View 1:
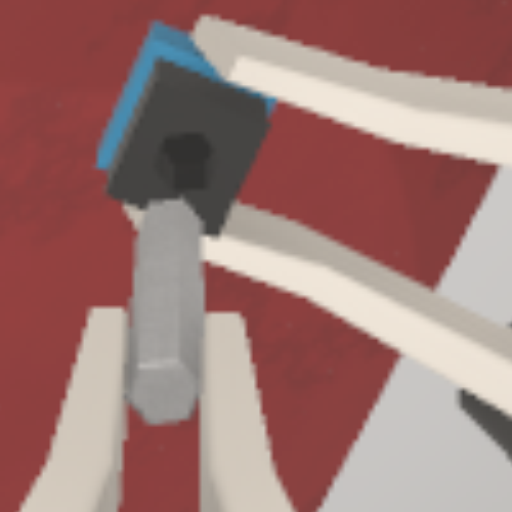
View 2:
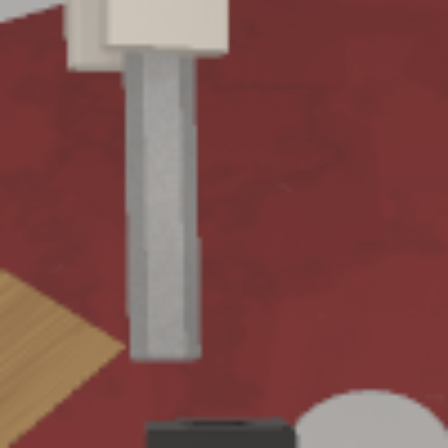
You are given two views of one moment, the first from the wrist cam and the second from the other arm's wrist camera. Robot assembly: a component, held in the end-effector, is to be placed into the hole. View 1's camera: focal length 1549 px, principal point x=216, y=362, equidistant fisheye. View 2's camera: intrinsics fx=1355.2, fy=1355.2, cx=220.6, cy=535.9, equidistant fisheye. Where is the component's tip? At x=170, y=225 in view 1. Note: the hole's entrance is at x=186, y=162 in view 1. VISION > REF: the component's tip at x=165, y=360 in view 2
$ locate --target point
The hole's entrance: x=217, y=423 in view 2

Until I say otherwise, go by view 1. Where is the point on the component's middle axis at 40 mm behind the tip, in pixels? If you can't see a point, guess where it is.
x=164, y=376
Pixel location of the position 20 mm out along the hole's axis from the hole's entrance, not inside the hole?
x=185, y=222
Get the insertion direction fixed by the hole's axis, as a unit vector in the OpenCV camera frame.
[-0.01, -0.47, 0.88]
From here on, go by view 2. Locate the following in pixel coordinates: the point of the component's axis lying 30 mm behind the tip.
x=160, y=108
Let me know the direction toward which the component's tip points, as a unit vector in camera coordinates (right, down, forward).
[0.02, 0.99, 0.15]
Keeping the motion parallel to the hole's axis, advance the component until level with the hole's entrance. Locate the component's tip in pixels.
x=166, y=424
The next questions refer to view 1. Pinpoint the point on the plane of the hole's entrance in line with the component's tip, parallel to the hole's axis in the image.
x=171, y=202
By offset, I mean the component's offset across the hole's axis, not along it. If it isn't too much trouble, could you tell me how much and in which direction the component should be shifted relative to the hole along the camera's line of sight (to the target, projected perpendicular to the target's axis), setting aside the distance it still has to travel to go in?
6 mm toward the camera
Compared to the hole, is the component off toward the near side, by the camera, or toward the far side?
Toward the far side, 6 mm.
